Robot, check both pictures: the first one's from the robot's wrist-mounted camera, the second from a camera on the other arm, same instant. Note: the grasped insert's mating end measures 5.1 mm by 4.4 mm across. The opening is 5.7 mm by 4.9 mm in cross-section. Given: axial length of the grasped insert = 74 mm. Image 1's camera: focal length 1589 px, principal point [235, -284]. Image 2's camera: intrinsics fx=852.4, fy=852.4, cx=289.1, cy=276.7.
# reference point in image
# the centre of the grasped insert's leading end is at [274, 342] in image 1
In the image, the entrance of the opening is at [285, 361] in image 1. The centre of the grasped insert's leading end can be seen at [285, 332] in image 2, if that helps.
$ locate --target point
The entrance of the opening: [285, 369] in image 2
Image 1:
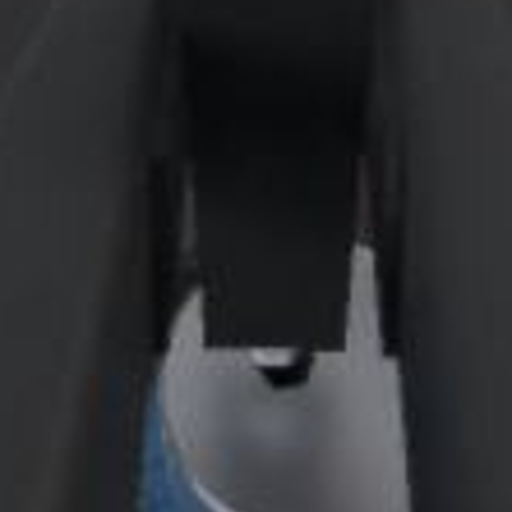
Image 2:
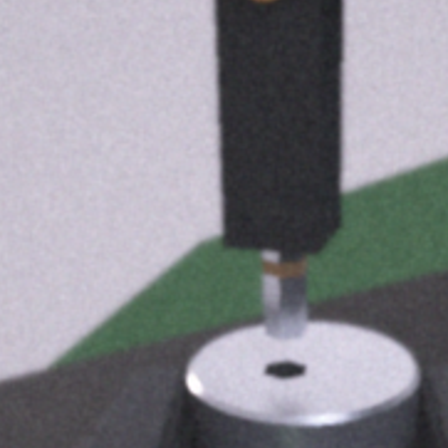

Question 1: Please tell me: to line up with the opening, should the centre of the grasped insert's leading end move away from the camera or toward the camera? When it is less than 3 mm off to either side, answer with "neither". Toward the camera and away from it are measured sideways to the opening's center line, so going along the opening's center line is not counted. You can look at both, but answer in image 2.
neither
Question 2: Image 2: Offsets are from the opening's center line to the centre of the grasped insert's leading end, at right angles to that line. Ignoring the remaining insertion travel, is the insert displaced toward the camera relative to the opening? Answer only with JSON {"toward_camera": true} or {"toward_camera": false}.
{"toward_camera": true}
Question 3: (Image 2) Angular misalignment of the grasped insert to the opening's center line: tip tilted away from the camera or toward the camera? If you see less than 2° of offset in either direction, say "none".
none
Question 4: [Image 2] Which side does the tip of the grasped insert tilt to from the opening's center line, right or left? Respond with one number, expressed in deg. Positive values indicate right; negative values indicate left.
0.0
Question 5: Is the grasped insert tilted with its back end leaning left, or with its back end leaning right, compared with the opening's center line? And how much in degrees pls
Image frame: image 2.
0.0°
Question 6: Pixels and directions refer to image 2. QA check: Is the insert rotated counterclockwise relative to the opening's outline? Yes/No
No
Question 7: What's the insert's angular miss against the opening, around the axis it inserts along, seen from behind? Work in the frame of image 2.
8.8 degrees clockwise
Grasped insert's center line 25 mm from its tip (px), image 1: [275, 215]
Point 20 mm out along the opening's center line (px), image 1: [287, 267]
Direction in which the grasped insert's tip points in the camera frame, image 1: [0.01, 0.69, 0.73]
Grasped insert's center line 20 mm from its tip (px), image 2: [283, 162]
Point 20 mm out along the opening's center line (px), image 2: [283, 207]
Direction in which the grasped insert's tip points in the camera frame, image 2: [0.01, 0.95, 0.32]
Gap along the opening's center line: 5 mm
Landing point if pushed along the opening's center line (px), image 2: [286, 373]
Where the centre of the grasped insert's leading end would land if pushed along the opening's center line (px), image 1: [273, 365]
